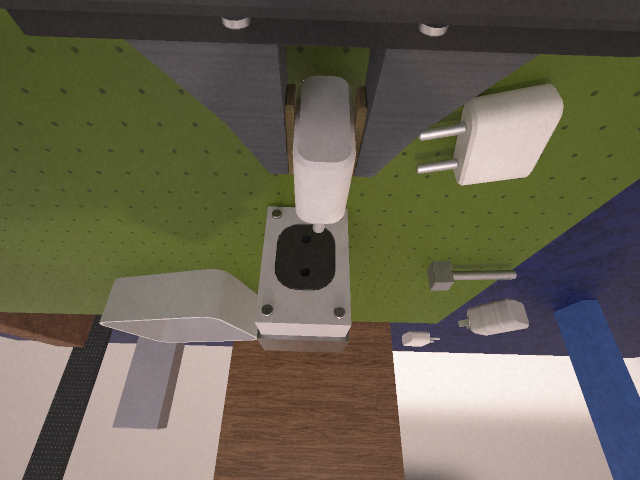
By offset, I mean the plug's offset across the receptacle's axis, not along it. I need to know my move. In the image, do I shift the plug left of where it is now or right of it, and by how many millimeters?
Left of it, 5 mm
